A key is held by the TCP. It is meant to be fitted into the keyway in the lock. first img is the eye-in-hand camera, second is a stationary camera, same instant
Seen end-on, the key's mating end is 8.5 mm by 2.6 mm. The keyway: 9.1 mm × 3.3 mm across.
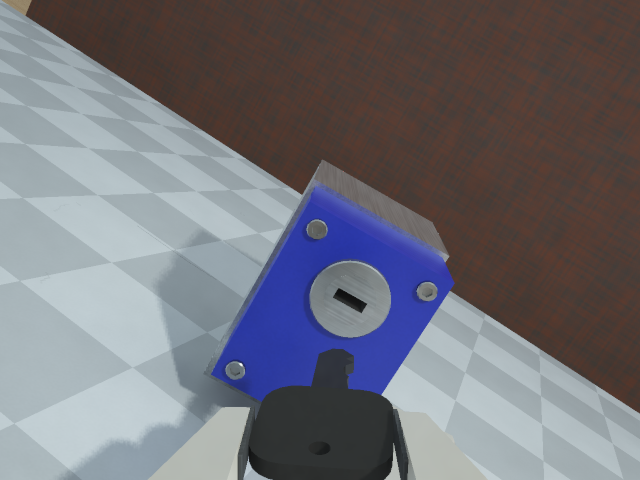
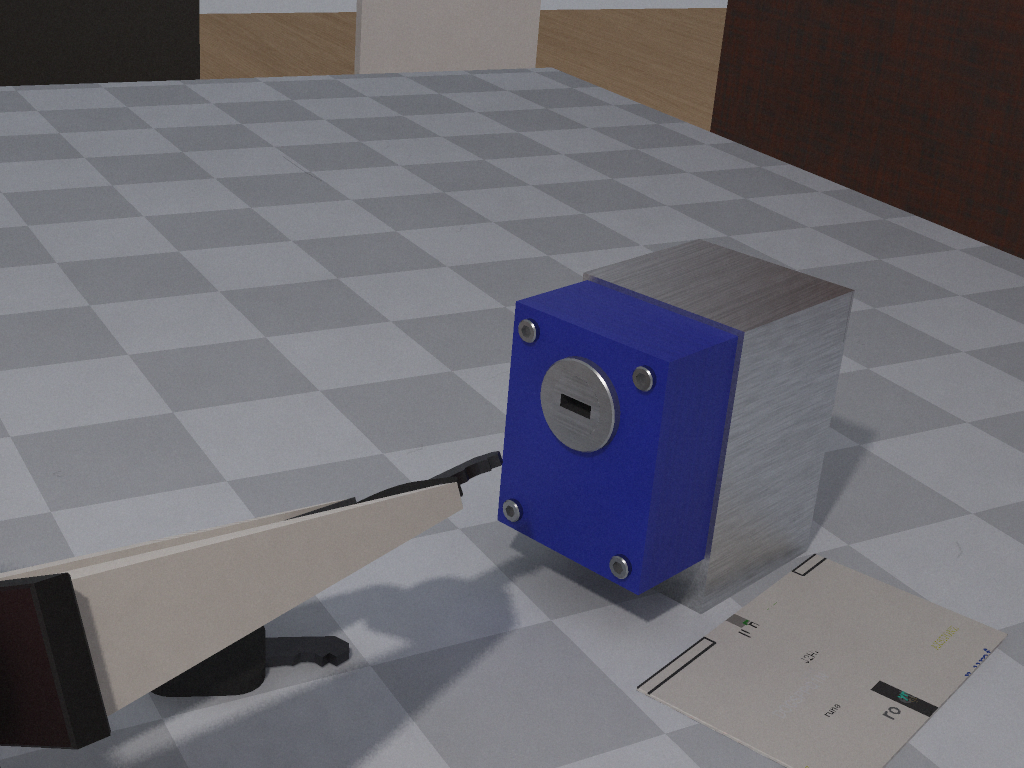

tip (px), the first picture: (337, 353)
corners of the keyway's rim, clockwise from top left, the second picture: (561, 393), (591, 406), (589, 419), (560, 405)
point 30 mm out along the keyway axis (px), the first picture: (348, 344)
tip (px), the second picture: (497, 456)
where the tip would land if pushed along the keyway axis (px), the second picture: (573, 426)
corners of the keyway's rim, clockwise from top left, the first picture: (338, 287), (367, 303), (361, 313), (332, 297)
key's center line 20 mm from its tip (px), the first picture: (329, 398)
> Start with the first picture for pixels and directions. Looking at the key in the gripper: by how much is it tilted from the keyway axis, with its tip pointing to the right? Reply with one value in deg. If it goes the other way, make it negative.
3
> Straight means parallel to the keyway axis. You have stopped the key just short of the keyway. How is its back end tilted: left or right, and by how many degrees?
Left, 3°
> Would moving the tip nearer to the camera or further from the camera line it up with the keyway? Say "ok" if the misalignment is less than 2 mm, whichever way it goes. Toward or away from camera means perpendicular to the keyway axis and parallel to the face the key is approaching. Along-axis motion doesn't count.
nearer
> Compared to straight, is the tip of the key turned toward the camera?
Yes
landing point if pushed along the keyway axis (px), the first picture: (340, 315)
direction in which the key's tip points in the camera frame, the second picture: [0.70, -0.31, 0.65]
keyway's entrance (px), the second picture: (575, 406)
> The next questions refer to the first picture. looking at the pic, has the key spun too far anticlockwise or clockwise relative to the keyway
anticlockwise
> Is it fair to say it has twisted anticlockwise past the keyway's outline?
Yes
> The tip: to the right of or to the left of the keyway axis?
left
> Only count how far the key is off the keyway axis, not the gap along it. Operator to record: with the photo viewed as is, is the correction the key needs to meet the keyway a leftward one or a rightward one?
Rightward
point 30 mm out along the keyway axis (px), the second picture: (484, 441)
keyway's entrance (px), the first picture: (350, 300)
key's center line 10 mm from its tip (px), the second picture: (464, 472)
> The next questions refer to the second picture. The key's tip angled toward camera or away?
toward
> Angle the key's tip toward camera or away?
away
